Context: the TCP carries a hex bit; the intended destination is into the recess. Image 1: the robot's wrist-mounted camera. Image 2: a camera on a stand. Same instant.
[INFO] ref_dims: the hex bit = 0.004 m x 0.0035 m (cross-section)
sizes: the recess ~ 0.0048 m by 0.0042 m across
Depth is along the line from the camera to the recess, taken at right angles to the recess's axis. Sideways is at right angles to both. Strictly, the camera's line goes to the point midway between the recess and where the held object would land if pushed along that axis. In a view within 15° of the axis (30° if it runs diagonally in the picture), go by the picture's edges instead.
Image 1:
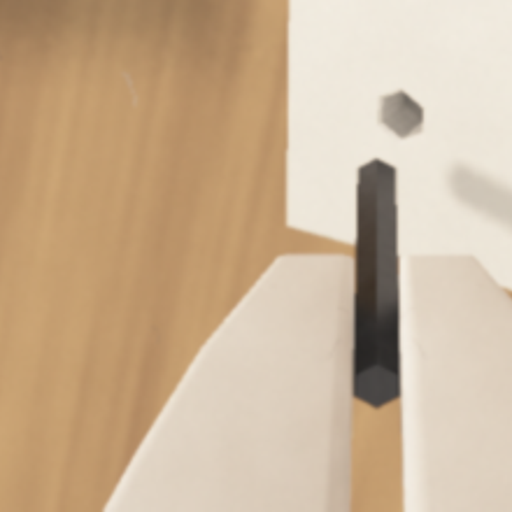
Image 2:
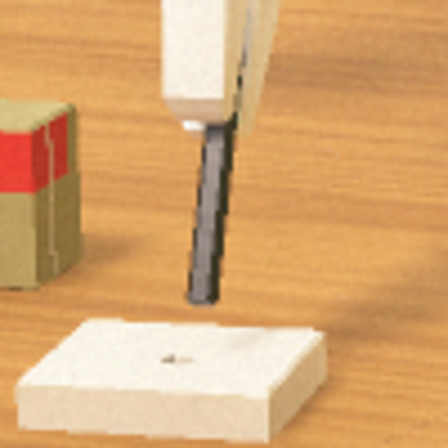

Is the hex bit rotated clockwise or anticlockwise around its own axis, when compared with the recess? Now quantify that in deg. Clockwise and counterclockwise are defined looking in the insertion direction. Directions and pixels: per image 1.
1° anticlockwise
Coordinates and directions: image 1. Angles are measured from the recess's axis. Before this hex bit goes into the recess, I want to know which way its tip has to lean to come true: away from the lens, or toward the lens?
Toward the lens
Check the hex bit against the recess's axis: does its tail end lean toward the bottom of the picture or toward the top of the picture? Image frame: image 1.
down
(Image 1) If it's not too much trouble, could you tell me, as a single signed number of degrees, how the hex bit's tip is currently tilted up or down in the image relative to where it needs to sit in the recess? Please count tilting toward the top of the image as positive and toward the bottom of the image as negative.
+20°
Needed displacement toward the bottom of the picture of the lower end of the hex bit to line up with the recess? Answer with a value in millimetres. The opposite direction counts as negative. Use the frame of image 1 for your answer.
-3
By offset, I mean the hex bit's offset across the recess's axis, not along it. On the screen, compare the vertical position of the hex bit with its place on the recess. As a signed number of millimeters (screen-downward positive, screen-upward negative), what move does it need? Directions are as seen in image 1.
-3 mm
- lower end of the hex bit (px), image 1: [376, 176]
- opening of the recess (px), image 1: [400, 116]
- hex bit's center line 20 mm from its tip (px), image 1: [376, 302]
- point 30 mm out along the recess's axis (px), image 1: [224, 270]
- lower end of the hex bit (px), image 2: [201, 304]
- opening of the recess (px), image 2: [179, 358]
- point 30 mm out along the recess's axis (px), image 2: [172, 108]
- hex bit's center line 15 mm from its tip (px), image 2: [214, 181]
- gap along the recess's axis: 7 mm
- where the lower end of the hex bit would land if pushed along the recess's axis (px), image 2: [202, 357]
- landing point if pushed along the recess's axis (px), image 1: [409, 146]
